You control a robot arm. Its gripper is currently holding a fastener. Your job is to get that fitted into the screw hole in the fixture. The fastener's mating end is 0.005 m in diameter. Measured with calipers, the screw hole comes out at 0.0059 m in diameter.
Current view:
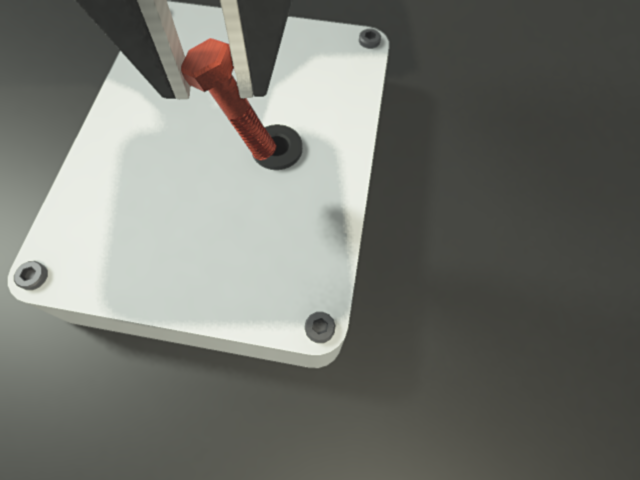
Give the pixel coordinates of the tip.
(264, 150)
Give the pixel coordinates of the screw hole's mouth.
(276, 144)
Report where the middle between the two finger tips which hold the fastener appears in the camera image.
(216, 88)
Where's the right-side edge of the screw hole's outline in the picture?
(288, 143)
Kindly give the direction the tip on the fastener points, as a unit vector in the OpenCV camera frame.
[0.34, 0.48, 0.81]
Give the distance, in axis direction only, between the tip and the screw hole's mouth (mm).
14.2 mm
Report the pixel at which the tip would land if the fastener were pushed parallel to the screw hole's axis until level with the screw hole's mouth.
(270, 188)
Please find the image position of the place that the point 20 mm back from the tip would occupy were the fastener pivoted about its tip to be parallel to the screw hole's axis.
(252, 72)
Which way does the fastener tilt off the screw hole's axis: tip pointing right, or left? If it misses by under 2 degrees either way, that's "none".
right
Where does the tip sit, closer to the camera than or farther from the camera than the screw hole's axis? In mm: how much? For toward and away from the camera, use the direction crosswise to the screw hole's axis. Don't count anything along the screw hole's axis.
closer, 12.0 mm
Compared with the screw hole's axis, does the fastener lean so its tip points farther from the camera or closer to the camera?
closer
